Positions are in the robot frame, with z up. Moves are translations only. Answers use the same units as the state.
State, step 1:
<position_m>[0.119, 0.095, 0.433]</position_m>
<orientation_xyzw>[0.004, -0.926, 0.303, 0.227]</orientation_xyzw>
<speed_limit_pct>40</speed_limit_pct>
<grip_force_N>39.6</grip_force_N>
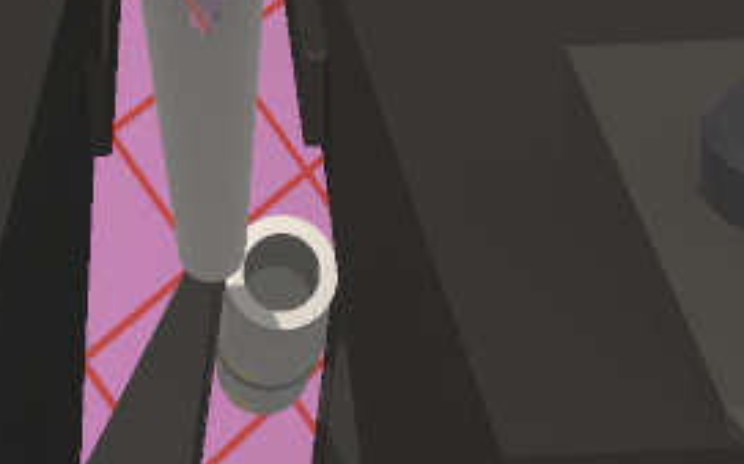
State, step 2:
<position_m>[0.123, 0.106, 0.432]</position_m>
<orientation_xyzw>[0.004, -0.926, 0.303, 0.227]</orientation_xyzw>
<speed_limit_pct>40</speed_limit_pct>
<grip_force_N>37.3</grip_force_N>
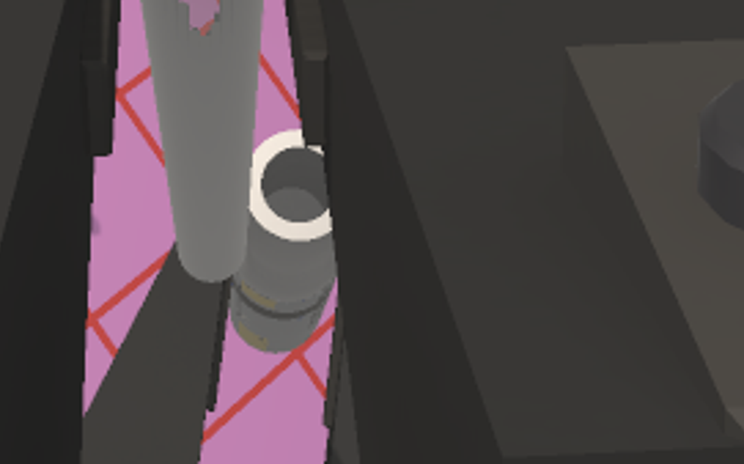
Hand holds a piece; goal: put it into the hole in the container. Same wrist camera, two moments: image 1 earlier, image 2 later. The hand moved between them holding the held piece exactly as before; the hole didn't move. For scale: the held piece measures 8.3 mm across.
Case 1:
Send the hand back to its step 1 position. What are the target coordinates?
[0.119, 0.095, 0.433]
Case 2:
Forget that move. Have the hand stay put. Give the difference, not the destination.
[0.000, 0.000, 0.000]
